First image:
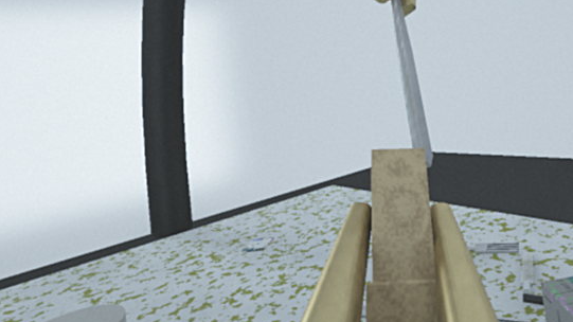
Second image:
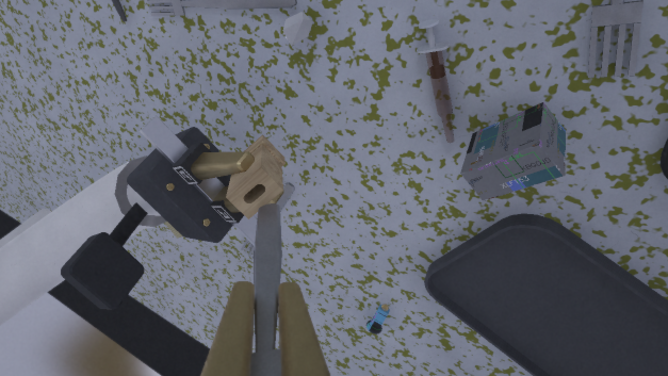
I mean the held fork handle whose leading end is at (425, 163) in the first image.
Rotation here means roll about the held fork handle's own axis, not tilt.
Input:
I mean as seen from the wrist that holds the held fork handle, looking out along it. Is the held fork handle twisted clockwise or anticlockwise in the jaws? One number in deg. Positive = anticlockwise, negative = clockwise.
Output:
12
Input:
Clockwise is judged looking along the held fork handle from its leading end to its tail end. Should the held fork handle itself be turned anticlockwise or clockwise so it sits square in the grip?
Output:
anticlockwise
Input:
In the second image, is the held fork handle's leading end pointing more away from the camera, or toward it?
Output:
away
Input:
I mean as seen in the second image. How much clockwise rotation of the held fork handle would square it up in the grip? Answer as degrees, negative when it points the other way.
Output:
12
